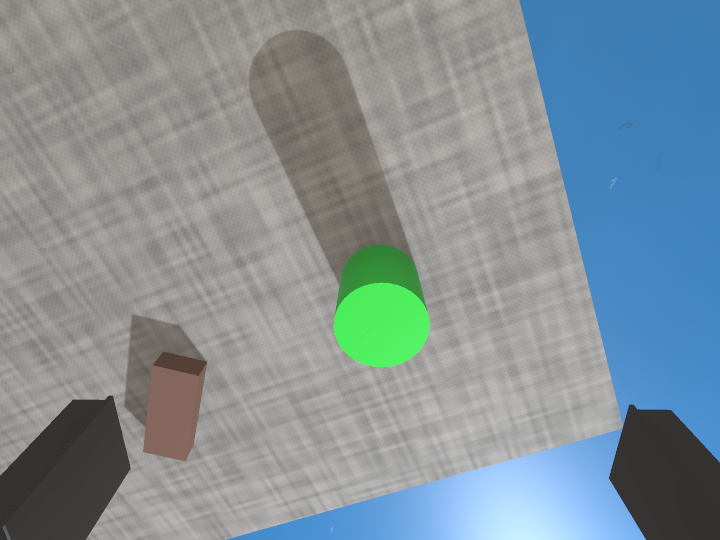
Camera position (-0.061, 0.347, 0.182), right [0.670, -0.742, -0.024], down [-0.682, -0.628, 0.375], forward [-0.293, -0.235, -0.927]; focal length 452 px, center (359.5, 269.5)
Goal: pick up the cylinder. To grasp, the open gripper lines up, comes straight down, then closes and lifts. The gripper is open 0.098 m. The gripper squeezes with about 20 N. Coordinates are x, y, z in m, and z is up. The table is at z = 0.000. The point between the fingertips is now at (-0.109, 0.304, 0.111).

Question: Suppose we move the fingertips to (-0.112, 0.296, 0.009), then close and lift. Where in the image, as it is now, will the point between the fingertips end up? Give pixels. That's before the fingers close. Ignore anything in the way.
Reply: (379, 274)

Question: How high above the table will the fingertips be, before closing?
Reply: 0.009 m

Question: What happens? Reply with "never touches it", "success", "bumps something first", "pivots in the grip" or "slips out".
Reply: success

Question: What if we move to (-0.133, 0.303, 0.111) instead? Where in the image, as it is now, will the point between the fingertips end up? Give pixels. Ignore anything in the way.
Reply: (292, 502)

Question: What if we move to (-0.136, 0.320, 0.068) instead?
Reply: (267, 353)

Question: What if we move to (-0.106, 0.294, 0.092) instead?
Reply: (406, 394)

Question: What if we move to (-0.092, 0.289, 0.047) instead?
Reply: (438, 289)

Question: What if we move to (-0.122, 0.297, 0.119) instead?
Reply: (347, 522)

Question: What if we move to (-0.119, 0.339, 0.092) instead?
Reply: (222, 316)
